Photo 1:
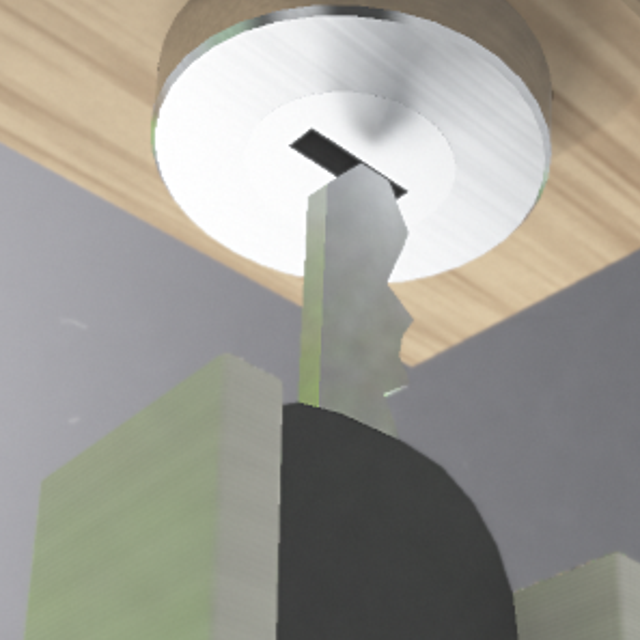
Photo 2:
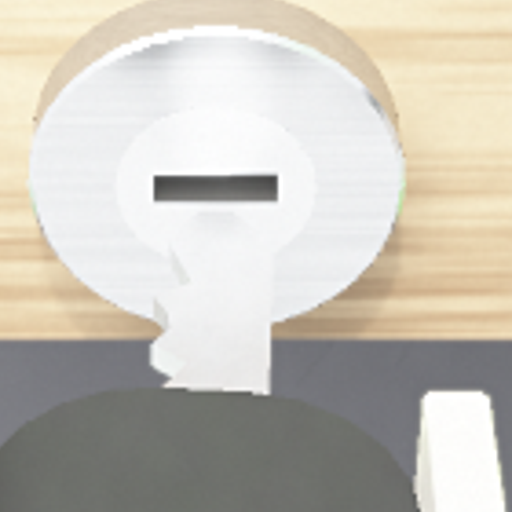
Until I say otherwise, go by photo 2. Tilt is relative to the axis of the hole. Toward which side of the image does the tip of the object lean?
Right
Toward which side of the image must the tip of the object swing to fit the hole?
Left
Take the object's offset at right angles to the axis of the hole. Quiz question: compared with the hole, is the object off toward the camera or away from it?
Away from it
